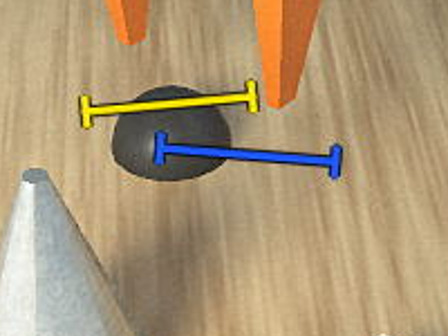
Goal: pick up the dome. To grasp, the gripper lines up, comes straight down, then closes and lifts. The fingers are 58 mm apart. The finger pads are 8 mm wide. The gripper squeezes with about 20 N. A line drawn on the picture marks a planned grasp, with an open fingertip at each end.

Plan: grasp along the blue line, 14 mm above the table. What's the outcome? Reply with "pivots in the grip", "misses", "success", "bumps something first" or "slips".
misses
